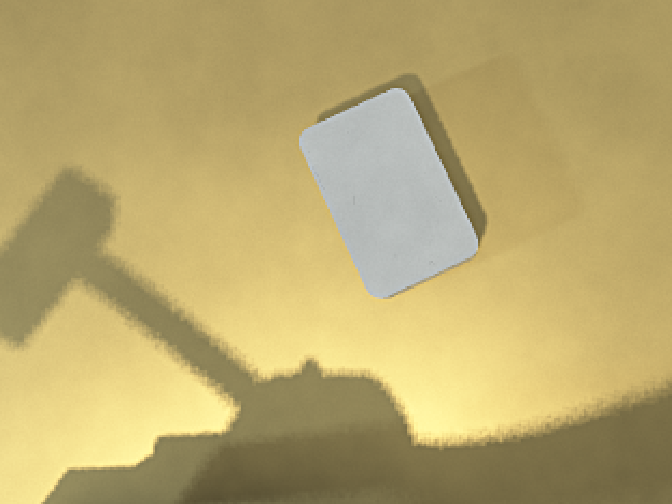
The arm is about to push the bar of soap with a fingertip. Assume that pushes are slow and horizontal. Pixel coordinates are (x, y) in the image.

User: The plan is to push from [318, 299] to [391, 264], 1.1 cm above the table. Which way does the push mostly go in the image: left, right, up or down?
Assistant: right

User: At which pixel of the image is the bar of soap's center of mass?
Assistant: [390, 195]

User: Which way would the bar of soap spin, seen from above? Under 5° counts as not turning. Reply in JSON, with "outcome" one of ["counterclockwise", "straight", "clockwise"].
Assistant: {"outcome": "counterclockwise"}
